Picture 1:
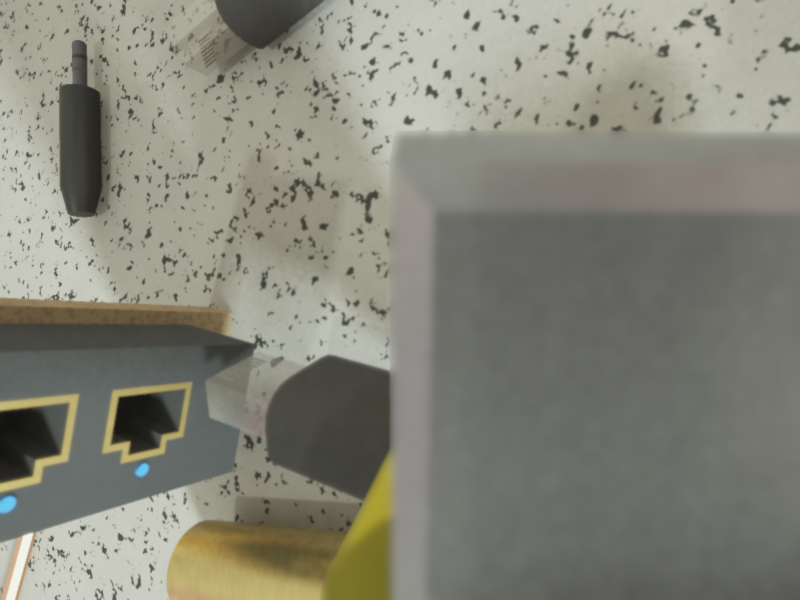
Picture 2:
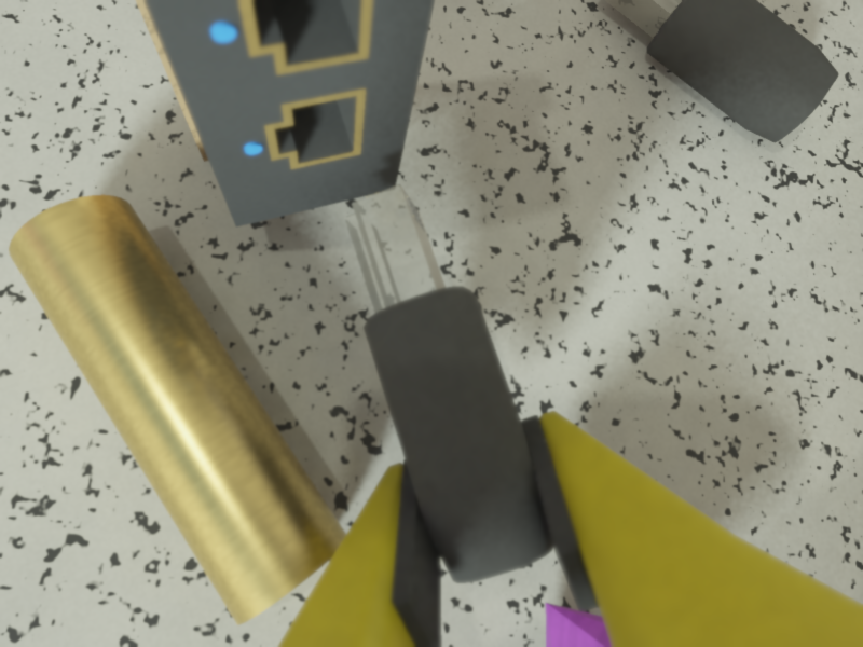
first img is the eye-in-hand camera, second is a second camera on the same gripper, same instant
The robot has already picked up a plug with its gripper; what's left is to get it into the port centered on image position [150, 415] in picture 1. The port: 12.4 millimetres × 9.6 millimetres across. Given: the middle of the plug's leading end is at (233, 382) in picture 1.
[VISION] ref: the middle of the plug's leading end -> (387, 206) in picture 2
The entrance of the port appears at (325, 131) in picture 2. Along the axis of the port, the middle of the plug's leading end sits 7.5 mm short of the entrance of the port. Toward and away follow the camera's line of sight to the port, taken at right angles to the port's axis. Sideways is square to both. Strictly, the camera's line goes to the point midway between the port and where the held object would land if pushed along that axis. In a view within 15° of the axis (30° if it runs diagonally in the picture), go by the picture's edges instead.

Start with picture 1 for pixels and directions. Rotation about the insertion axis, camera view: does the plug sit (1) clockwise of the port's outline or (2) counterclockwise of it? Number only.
2
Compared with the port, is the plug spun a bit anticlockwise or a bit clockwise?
anticlockwise
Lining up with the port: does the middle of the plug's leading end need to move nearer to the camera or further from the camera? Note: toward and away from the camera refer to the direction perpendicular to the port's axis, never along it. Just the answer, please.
nearer
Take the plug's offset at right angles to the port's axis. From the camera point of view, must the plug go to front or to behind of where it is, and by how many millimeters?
To front, 6.1 mm
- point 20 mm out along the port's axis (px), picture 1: (243, 454)
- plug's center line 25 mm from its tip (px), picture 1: (360, 425)
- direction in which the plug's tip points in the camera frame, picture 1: [-0.87, -0.17, 0.47]
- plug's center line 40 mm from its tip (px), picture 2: (486, 500)
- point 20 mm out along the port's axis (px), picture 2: (374, 284)
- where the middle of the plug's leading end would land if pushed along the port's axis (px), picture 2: (371, 158)
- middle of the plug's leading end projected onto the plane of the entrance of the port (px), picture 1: (202, 372)
